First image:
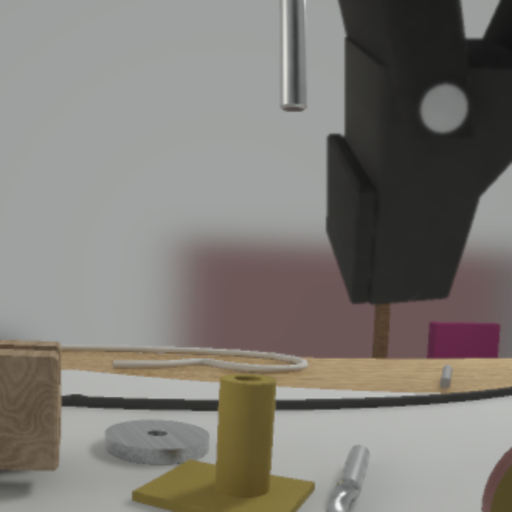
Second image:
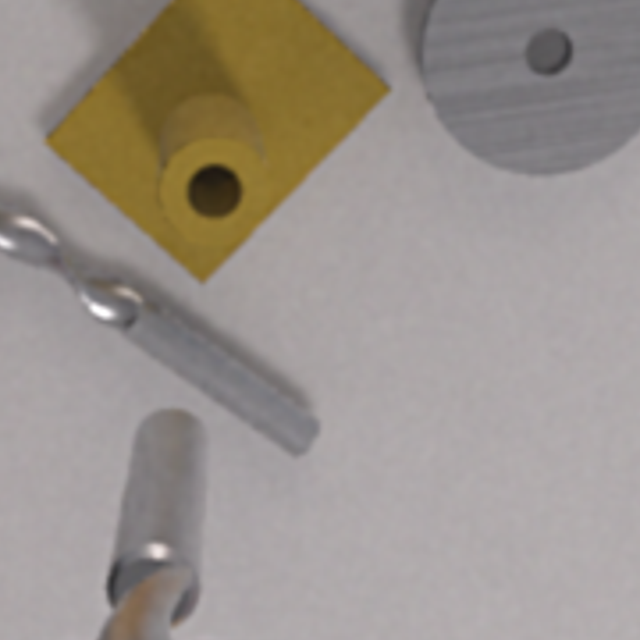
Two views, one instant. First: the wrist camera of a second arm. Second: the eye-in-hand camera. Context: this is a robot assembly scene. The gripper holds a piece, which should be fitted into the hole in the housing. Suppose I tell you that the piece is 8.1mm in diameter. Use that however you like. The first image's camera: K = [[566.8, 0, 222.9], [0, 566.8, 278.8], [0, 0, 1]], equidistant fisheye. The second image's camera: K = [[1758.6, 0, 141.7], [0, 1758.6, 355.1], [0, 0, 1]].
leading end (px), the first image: (293, 109)
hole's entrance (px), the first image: (248, 378)
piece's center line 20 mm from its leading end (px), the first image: (293, 46)
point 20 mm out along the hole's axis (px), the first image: (251, 310)
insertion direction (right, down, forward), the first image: [-0.04, 1.00, 0.01]
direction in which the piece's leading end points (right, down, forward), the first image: [-0.02, 1.00, 0.06]
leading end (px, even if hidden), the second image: (172, 441)
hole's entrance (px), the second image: (214, 191)
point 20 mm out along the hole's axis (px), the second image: (217, 224)
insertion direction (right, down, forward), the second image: [0.02, -0.32, 0.95]
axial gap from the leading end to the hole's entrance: 79.8 mm
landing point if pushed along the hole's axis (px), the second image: (174, 247)
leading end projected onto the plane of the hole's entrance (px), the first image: (282, 381)
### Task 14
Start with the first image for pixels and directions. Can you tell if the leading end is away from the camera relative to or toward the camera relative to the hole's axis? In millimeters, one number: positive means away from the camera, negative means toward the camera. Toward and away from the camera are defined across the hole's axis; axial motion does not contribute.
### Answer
-2.2
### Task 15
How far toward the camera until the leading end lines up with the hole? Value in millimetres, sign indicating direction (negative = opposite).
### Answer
-2.2
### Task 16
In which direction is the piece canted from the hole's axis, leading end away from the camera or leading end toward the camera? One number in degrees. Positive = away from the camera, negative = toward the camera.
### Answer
3
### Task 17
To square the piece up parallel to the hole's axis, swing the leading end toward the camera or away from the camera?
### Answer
toward
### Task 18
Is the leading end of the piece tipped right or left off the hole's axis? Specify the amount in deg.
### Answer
right, 1°
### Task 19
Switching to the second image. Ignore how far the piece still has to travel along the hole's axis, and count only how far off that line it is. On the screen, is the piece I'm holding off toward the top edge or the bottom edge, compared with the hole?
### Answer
bottom
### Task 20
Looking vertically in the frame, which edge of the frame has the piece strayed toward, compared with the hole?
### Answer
The bottom edge
